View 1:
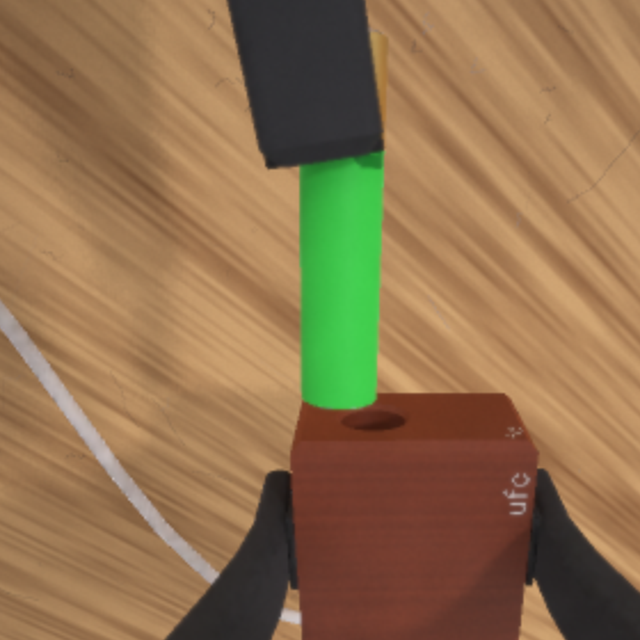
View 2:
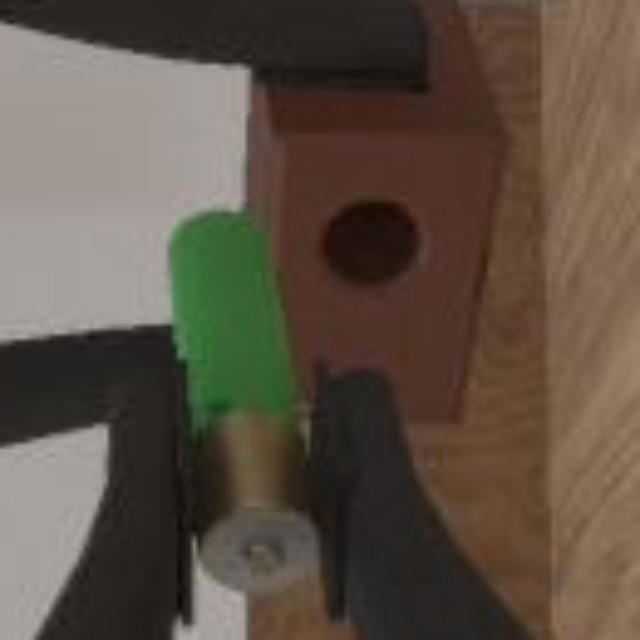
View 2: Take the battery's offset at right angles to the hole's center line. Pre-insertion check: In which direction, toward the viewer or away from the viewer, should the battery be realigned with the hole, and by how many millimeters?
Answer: Away from the viewer, 8.0 mm
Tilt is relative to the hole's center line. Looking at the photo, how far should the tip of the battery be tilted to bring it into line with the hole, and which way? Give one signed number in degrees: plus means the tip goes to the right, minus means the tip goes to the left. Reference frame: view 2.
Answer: 3°
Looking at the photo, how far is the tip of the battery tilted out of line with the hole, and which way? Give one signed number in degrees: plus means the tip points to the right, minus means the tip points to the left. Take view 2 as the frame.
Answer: -3°
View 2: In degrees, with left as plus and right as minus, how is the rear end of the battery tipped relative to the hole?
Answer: -3°
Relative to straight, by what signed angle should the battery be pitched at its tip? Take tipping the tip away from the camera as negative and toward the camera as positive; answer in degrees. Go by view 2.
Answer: -3°
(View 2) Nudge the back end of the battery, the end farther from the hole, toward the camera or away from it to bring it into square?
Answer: Toward the camera
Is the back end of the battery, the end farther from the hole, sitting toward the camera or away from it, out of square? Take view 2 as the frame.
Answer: Away from it
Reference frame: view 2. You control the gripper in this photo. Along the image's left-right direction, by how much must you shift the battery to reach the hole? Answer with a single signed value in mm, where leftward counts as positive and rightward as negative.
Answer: -16.4 mm
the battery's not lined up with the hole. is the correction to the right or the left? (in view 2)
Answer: to the right
